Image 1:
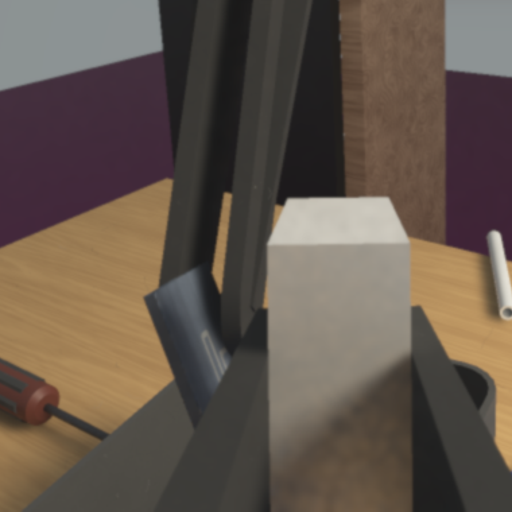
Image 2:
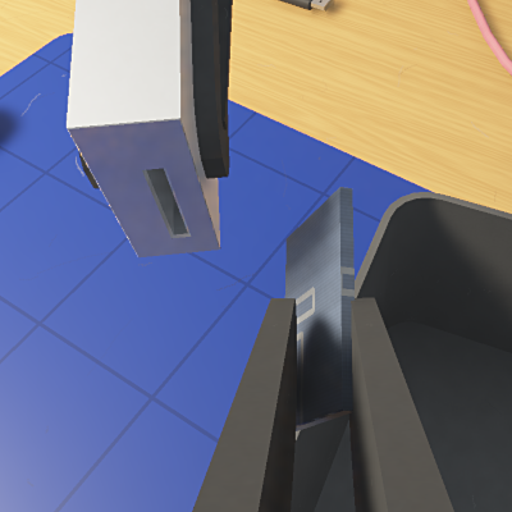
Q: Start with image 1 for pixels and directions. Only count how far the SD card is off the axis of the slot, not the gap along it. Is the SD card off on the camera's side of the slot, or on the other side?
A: the other side
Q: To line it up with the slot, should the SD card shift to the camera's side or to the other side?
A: the camera's side
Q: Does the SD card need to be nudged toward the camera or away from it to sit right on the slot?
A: Toward it
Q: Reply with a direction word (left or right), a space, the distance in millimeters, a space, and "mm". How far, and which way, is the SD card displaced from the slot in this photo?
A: left 22 mm
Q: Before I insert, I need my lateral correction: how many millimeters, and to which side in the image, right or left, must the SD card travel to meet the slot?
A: 22 mm, right
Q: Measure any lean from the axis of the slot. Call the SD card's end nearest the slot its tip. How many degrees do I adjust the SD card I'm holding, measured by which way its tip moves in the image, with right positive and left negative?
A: 6°
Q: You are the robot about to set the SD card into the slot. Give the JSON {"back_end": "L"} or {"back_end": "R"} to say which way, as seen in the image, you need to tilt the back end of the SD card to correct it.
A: {"back_end": "L"}
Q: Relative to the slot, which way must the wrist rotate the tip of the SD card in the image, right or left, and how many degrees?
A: Right, 6 degrees
